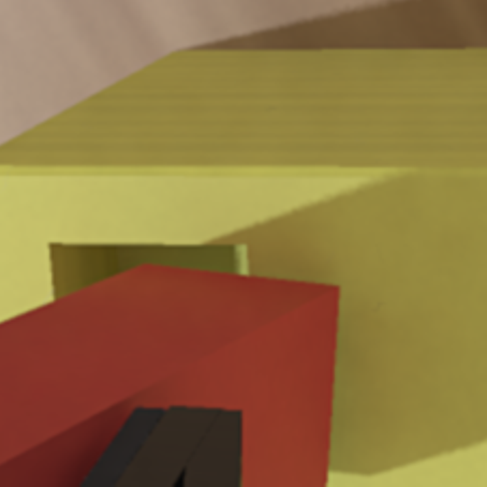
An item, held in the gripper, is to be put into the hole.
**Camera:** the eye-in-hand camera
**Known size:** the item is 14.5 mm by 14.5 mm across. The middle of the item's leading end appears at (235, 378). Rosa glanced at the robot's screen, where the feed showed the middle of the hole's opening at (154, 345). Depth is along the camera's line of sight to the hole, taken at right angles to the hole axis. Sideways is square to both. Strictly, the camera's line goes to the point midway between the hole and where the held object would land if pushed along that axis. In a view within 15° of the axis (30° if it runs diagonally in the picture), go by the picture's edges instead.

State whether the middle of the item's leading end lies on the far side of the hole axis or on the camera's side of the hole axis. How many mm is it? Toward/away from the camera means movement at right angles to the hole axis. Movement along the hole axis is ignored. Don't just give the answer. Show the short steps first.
Leading end at (235, 378), hole at (154, 345)
Gap along the axis ≈ 1.3 mm
Pushed straight in, it lands at (242, 371)
Its miss has a component of 49.1 px towards the camera
Scale that way ≈ 12.81 px/mm
Offset = 49.1 / 12.81 = 3.8 mm
Final answer: 3.8 mm to the camera's side

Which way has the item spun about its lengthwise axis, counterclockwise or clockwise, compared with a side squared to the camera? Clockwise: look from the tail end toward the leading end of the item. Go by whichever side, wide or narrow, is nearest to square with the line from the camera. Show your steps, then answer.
Across its leading end, its midline runs from (228, 482) to (241, 274)
Square to the camera, that would run from (284, 471) to (186, 285)
So it's rolled about 34° clockwise
Final answer: Clockwise

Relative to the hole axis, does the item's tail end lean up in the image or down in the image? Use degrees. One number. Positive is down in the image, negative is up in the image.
-6

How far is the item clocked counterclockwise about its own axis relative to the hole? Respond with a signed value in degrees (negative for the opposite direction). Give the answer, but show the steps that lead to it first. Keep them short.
Across its leading end, its midline runs from (228, 482) to (241, 274)
Matched to the hole, that would run from (237, 483) to (232, 273)
So it's rolled about 5° clockwise
Final answer: -5
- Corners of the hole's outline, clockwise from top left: (48, 242), (246, 244), (262, 449), (66, 443)
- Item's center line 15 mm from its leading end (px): (139, 432)
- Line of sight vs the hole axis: 31 degrees
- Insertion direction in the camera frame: [0.19, -0.13, 0.97]
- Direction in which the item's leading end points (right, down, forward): [0.20, 0.01, 0.98]
